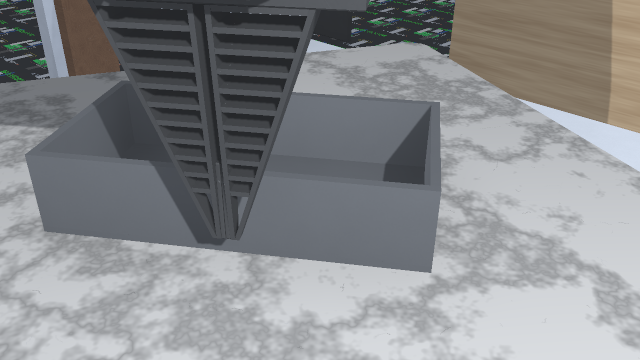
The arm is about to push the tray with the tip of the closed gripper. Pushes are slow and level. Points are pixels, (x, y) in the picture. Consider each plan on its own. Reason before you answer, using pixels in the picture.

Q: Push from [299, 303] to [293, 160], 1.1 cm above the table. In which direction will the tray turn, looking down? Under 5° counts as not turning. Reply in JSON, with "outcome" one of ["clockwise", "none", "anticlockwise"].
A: Center of mass: [254, 173]
Looking along the push, its line passes 1.8 cm right of the center of mass.
Pushing on the right turns it counterclockwise.
Answer: {"outcome": "anticlockwise"}

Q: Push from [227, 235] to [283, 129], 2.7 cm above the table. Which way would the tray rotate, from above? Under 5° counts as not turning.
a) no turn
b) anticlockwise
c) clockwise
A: Center of mass: [254, 173]
Looking along the push, its line passes 0.9 cm right of the center of mass.
Pushing on the right turns it counterclockwise.
Answer: b

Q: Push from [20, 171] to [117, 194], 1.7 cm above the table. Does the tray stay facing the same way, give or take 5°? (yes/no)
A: Center of mass: [254, 173]
Looking along the push, its line passes 4.4 cm right of the center of mass.
Pushing on the right turns it counterclockwise.
Answer: no

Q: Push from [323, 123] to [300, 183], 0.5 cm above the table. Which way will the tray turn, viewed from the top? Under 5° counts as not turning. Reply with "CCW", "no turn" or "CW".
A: Center of mass: [254, 173]
Looking along the push, its line passes 2.0 cm left of the center of mass.
Pushing on the left turns it clockwise.
Answer: CW

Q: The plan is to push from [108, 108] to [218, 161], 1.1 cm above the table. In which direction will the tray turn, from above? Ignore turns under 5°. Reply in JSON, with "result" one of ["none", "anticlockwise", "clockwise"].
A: Center of mass: [254, 173]
Looking along the push, its line passes 0.2 cm right of the center of mass.
The fingertip meets that side 57° from head-on, so it slides along it, and the force ends up right of the center of mass.
That turns it counterclockwise.
Answer: {"result": "anticlockwise"}
